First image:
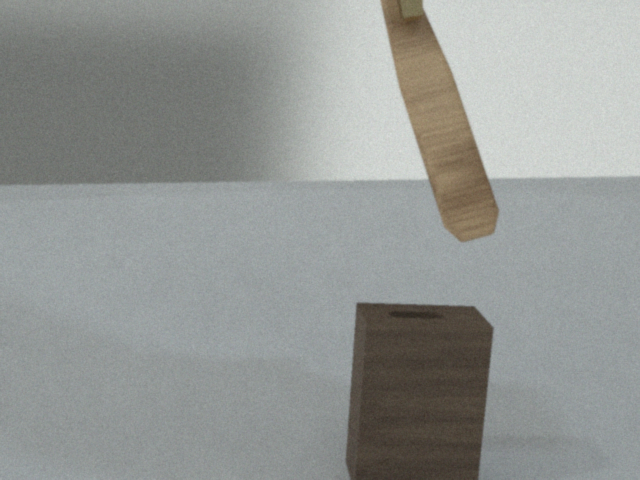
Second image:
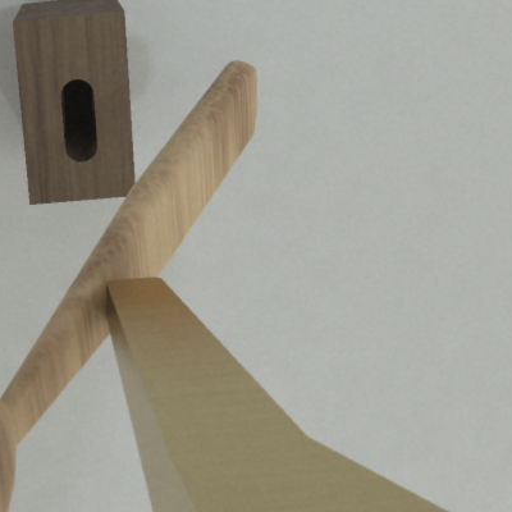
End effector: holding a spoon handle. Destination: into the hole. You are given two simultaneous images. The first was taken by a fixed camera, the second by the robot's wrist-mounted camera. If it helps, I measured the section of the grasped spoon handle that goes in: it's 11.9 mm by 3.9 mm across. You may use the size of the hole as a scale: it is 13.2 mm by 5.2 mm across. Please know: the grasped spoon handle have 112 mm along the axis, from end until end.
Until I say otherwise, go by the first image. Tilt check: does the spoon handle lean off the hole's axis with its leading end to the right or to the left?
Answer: Right
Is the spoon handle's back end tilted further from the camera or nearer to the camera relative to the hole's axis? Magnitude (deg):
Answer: Further, 23°
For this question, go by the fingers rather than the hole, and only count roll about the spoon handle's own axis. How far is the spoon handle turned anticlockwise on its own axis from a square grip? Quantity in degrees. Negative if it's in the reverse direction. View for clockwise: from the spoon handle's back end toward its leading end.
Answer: 8
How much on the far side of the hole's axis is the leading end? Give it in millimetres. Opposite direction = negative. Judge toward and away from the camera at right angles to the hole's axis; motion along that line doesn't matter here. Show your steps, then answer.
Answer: Leading end at x=477, y=237, hole at x=416, y=314
Gap along the axis ≈ 23.5 mm
Pushed straight in, it lands at x=467, y=348
Its miss has a component of 27.8 px nearer to the camera
Scale that way ≈ 1.33 px/mm
Offset = 27.8 / 1.33 = 20.9 mm
=> -20.9
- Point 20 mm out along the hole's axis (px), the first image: x=423, y=230
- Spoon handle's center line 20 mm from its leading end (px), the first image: x=448, y=147
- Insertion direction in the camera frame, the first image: [-0.06, 0.98, 0.21]
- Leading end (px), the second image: x=248, y=88
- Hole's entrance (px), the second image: x=79, y=121
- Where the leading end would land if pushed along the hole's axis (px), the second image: x=225, y=67
